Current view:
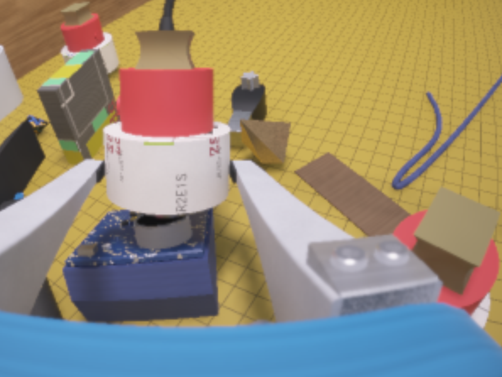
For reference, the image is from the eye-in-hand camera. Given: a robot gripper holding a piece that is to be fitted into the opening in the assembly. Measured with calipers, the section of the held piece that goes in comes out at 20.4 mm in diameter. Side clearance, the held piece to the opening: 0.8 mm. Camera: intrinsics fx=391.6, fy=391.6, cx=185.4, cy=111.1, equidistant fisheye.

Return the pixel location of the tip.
(167, 209)

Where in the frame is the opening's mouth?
(160, 217)

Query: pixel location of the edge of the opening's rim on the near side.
(161, 225)

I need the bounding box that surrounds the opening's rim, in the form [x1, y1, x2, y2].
[136, 209, 184, 226]

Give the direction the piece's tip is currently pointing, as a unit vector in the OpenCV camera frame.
[0.00, 0.99, 0.15]

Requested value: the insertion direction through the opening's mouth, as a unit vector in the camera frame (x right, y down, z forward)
[0.16, 0.99, 0.06]

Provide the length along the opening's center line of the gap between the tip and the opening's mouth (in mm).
3.1 mm

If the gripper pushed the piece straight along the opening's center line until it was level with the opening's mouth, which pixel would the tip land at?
(169, 215)

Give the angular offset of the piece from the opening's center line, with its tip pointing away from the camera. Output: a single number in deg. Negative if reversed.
6

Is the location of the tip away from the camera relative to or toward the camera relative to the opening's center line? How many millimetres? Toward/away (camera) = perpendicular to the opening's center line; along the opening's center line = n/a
Can't tell exactly from this view: probably between 7.0 mm toward and 4.0 mm away. A closer look or another angle would help.

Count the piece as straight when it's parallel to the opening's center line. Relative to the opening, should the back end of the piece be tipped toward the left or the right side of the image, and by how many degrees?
Toward the left side, 8 degrees

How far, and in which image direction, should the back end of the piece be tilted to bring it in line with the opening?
8° to the left
